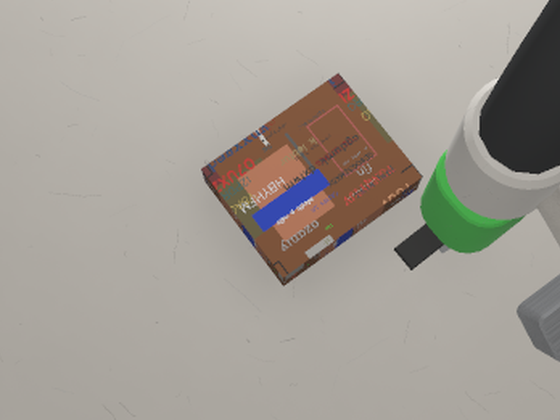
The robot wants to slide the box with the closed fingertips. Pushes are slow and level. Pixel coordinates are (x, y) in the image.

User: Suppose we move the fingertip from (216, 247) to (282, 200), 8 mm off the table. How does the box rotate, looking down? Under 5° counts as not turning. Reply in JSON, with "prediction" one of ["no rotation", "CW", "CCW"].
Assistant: {"prediction": "no rotation"}
